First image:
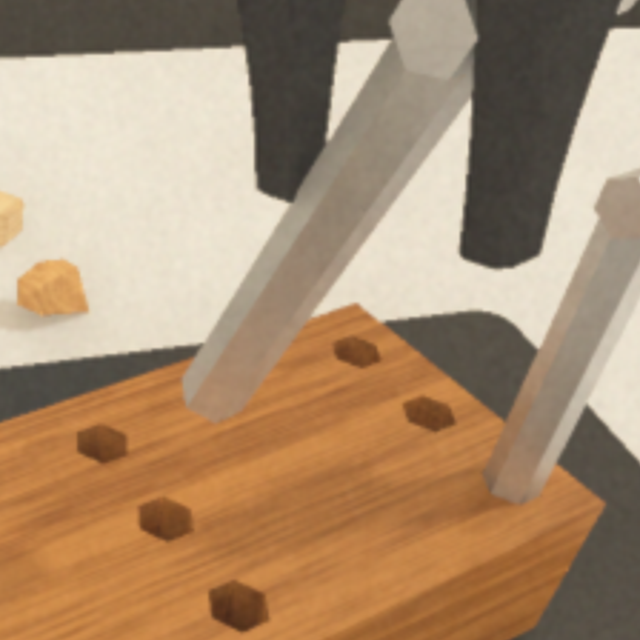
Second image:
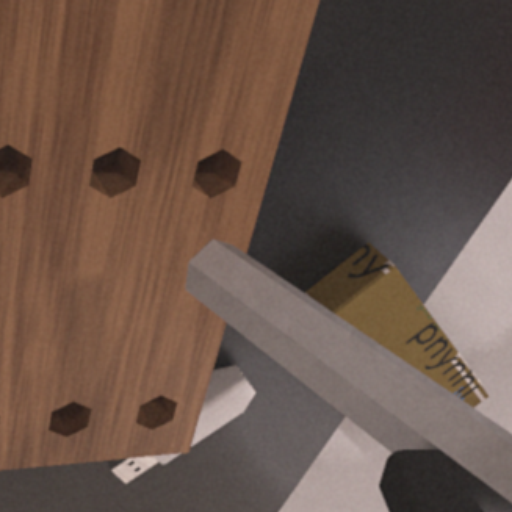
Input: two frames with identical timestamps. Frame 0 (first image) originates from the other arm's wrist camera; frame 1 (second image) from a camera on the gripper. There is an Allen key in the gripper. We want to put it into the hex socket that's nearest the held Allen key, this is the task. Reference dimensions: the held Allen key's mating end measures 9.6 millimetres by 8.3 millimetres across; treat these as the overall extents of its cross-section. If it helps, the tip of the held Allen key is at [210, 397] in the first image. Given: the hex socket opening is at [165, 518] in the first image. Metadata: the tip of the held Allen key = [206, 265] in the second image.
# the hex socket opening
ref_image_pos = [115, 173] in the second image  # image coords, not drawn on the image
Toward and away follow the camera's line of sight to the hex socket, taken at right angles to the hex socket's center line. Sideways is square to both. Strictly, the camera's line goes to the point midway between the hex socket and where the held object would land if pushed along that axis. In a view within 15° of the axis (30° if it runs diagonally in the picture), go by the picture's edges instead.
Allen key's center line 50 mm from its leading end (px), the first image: [376, 150]
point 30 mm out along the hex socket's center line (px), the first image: [192, 379]
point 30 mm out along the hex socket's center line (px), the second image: [179, 266]
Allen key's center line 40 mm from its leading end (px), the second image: [467, 456]
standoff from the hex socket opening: 30 mm
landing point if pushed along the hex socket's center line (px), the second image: [137, 172]
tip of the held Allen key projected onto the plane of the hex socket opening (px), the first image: [181, 536]

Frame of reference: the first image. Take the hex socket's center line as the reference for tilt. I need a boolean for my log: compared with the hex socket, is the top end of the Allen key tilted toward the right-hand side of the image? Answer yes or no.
yes

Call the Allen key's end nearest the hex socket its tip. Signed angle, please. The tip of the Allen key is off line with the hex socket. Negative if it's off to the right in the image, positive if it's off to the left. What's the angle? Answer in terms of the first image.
13.3°

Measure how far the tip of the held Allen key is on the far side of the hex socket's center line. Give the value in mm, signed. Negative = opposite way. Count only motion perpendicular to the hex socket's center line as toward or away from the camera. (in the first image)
-3

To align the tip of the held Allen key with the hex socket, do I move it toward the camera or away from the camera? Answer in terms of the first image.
away

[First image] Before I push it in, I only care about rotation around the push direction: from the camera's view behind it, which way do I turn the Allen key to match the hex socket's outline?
Clockwise

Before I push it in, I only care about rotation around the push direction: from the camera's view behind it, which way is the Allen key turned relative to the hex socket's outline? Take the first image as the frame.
Counterclockwise

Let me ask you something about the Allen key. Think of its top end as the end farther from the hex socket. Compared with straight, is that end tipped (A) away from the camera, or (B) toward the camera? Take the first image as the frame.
B

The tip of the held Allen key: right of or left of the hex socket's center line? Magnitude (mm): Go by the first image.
right, 3 mm

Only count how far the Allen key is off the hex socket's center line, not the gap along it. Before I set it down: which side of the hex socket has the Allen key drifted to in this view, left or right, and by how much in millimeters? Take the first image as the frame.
Right, 3 millimeters
